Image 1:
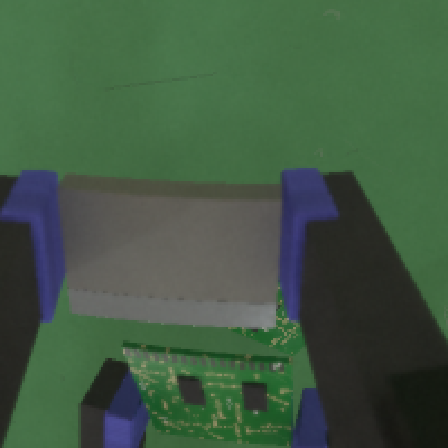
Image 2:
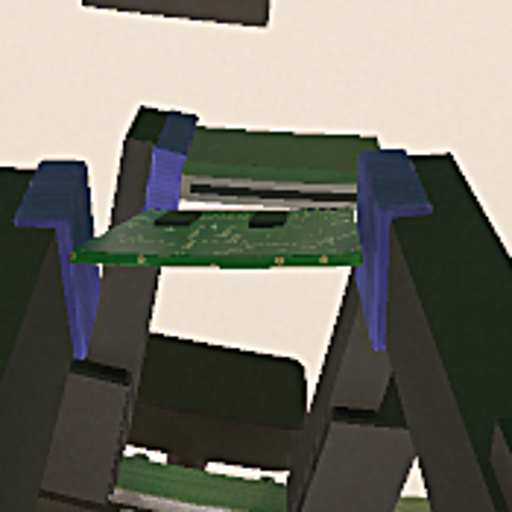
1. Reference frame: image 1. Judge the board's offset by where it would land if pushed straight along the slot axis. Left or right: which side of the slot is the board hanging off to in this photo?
right
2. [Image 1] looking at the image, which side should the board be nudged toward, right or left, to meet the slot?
left
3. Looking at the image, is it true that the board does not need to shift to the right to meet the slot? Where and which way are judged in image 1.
Yes
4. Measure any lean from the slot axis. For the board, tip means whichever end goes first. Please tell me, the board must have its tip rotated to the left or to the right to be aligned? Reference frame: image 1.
To the right.
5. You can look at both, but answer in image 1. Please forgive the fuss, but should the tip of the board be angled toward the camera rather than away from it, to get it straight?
No
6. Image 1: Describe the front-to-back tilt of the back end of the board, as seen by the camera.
Leaning away from the camera
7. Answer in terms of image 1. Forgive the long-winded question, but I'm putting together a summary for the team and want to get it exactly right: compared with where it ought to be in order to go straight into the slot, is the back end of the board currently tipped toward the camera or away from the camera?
Away
